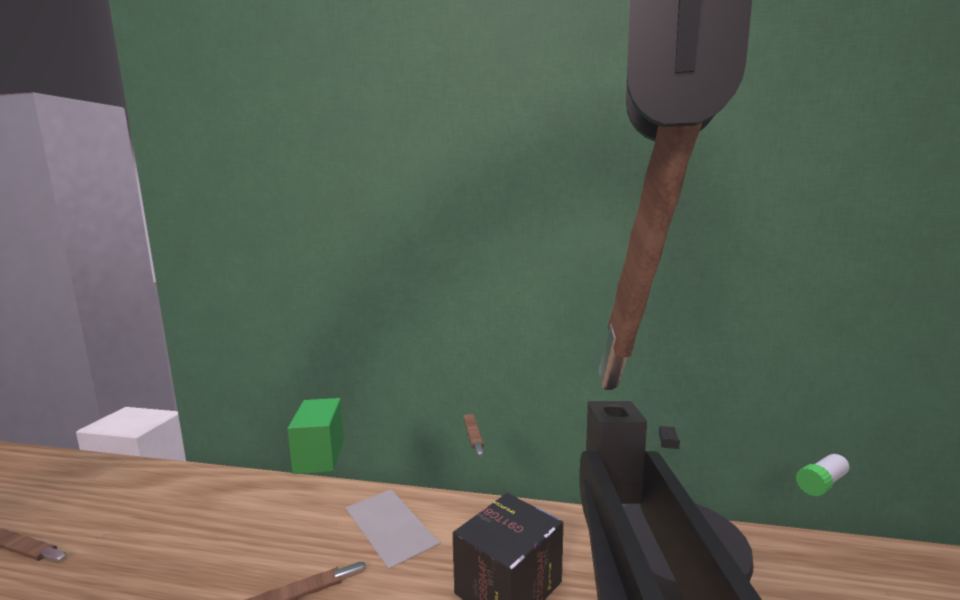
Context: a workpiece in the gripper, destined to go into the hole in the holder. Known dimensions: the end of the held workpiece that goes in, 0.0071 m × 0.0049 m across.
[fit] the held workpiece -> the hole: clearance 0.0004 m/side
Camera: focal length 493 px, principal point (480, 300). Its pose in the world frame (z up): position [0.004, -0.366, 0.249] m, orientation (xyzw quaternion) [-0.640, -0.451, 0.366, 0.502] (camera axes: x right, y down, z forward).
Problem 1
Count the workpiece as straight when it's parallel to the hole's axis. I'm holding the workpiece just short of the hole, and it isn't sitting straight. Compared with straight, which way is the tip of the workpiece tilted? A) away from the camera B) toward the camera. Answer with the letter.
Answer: A

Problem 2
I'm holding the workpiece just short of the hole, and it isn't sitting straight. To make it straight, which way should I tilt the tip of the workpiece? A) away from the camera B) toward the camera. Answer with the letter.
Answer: B

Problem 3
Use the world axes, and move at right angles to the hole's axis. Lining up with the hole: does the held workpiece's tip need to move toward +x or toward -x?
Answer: +x

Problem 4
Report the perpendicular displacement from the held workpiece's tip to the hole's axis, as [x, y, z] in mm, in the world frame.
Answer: [1.0, 2.7, 0.0]

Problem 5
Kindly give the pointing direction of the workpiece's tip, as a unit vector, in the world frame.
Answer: [-0.42, 0.10, -0.90]

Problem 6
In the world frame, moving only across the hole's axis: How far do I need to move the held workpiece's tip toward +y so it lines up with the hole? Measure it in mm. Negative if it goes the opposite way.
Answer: 3

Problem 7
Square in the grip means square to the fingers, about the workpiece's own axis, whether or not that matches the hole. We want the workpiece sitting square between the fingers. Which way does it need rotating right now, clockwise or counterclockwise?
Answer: It needs rotating clockwise, by 18°.

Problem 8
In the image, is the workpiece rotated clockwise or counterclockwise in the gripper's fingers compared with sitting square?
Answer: counterclockwise

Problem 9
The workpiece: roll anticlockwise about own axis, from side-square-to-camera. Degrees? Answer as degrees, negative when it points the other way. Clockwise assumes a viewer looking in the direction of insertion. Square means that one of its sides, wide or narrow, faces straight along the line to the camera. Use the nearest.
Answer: 21

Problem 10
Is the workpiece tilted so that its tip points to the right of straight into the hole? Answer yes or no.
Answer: no

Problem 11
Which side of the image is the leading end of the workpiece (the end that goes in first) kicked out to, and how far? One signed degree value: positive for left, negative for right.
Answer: 9°
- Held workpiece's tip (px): (607, 384)
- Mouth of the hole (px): (616, 410)
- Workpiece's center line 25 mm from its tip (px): (625, 315)
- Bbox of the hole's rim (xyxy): [603, 405, 628, 416]
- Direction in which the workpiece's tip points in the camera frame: [-0.03, 0.78, 0.62]
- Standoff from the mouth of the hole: 8 mm
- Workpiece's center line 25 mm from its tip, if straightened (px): (610, 295)
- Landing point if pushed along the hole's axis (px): (605, 410)
